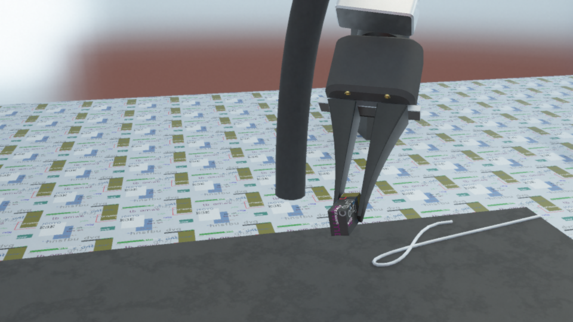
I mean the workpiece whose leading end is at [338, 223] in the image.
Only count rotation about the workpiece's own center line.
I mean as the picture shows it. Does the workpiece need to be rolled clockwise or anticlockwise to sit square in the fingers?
Clockwise
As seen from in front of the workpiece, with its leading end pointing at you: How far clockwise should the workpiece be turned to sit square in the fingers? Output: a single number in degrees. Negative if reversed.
12
